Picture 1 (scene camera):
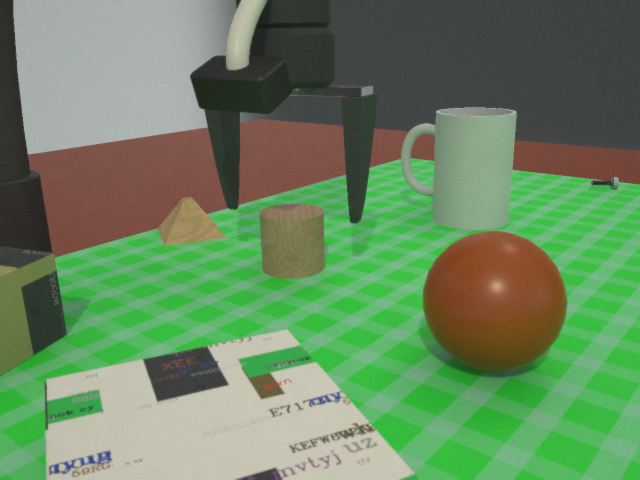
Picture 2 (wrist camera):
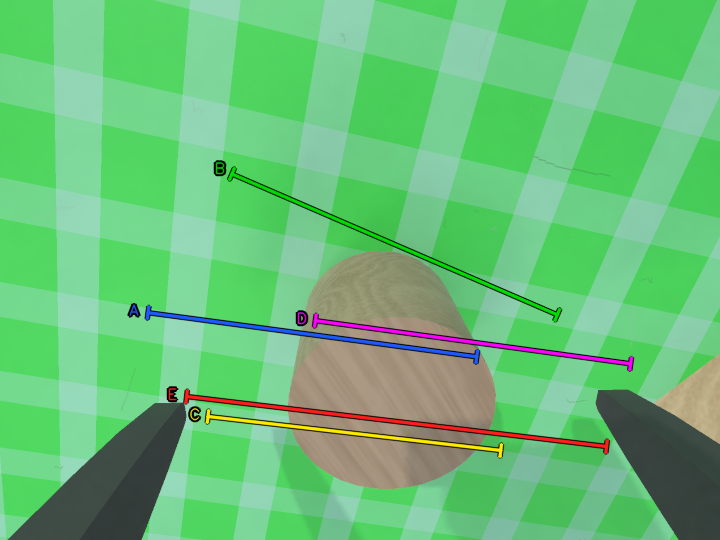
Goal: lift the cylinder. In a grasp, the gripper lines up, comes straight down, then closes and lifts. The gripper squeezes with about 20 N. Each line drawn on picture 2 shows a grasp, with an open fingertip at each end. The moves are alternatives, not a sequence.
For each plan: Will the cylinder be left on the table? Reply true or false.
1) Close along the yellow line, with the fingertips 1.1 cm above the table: true
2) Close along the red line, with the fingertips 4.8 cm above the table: true
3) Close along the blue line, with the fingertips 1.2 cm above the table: false
